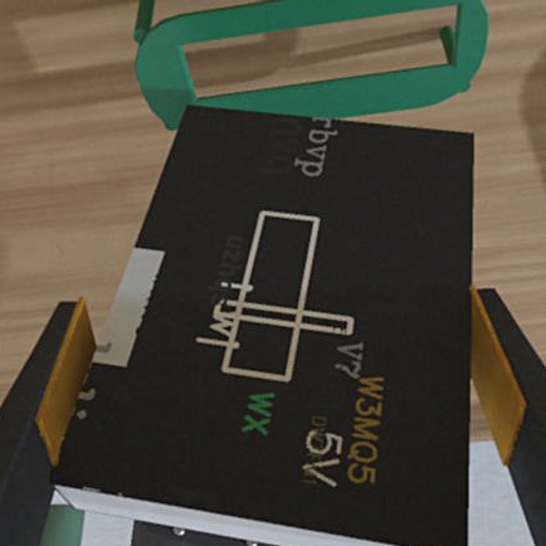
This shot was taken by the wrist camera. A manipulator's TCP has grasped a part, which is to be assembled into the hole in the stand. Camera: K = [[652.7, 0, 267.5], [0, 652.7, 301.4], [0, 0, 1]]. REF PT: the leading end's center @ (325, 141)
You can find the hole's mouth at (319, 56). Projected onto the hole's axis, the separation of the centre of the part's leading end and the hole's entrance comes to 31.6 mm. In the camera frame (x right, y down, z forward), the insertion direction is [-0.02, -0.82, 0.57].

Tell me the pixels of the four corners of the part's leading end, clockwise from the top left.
(187, 103), (474, 132), (460, 178), (194, 150)
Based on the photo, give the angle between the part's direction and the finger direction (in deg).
22
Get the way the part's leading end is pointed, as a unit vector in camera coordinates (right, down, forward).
[0.18, -0.83, 0.54]
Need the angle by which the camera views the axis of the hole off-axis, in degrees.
35
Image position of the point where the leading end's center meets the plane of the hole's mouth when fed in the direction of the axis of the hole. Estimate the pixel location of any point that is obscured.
(318, 74)
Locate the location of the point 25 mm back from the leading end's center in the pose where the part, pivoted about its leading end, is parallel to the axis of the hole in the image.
(331, 204)
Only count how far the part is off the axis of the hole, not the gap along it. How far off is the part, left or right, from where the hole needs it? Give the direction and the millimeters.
1 mm left
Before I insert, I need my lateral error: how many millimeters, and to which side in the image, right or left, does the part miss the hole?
1 mm, left
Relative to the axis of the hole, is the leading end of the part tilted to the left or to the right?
Right
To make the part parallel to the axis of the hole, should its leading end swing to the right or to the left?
Left
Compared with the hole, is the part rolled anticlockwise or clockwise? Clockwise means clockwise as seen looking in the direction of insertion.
Clockwise
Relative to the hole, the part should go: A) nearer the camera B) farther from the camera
A
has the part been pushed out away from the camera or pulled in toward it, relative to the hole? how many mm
pushed out away from the camera, 6 mm
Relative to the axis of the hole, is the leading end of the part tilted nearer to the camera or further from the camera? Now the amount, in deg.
0°
